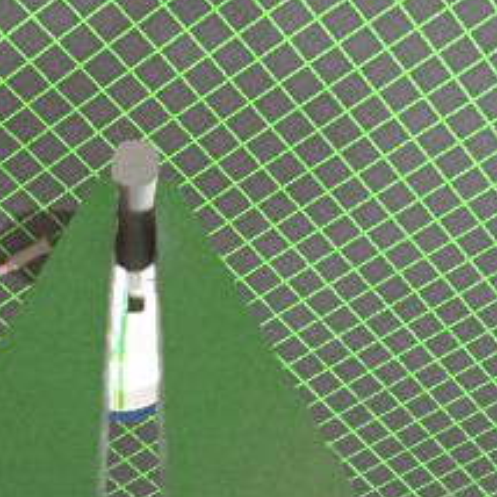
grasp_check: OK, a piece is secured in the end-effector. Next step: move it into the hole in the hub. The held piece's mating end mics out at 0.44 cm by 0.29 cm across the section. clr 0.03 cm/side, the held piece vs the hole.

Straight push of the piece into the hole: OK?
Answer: Not yet. Shift the piece 1.3 mm farther from the camera. Then push it straight in.
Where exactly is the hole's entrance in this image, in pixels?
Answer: (135, 301)
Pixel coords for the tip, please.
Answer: (134, 281)
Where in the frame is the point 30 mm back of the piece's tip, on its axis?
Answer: (135, 178)
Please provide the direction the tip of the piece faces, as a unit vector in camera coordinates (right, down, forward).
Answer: [-0.01, 0.70, 0.72]
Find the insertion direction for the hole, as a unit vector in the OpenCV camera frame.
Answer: [-0.01, 0.70, 0.72]
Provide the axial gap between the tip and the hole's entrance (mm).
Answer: 9.4 mm
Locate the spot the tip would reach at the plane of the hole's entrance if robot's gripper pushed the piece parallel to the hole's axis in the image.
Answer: (134, 308)
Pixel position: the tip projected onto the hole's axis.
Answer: (136, 274)
